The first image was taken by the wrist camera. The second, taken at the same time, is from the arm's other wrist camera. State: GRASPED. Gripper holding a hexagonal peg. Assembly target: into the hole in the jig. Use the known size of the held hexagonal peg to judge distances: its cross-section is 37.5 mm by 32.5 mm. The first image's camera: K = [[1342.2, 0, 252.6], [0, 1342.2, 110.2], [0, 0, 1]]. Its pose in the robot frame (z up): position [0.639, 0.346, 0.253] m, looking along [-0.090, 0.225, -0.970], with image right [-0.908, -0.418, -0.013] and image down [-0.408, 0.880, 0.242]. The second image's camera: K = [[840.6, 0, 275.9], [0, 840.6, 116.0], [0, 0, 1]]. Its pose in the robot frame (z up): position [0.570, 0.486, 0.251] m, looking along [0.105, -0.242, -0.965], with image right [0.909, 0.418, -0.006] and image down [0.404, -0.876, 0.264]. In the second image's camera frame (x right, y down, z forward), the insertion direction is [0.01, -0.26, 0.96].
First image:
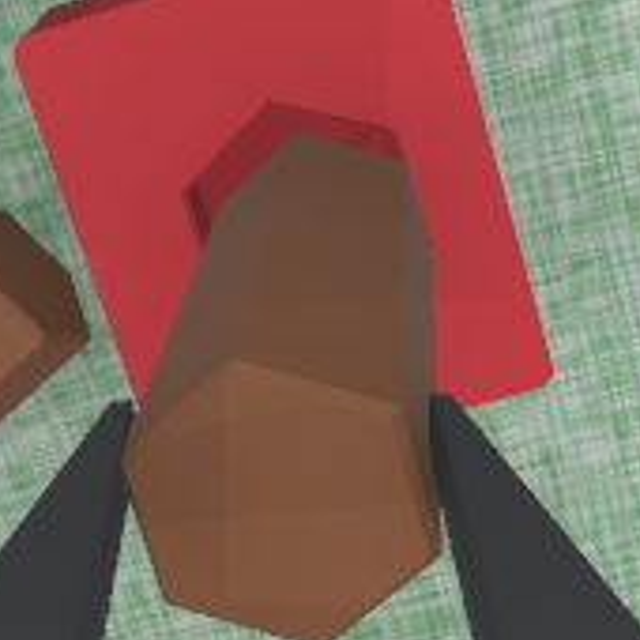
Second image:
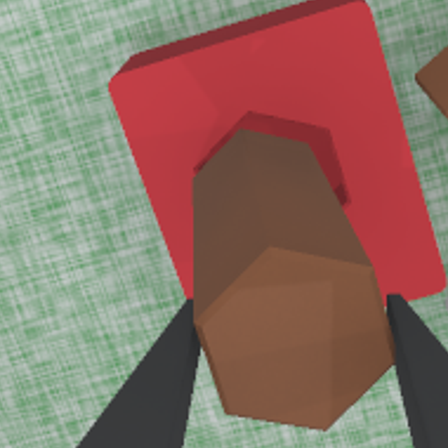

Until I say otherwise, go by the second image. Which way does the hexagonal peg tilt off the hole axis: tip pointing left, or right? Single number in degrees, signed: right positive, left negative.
-6

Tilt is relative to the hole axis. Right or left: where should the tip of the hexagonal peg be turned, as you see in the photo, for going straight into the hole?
right

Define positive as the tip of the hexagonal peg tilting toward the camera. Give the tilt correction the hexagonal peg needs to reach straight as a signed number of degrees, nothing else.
2

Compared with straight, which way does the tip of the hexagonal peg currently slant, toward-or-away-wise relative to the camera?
Away from the camera

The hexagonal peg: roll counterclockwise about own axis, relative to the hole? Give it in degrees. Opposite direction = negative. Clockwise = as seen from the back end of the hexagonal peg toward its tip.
-1

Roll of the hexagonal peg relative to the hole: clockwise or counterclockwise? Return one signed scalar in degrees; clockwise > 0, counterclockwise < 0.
1

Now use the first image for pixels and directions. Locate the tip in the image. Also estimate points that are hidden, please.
x=328, y=230

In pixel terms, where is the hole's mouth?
x=306, y=221

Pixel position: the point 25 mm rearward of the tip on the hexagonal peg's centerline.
x=317, y=289

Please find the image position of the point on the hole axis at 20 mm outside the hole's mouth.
x=309, y=261

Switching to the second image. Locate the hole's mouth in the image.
x=272, y=185

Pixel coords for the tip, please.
x=259, y=190

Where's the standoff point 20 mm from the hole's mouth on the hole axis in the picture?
x=272, y=212

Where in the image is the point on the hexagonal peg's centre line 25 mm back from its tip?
x=267, y=222

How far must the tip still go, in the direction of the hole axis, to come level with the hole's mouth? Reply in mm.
4 mm

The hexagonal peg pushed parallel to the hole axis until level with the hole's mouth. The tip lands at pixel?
x=260, y=185

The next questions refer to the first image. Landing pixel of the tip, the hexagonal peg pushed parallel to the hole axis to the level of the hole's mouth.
x=327, y=222
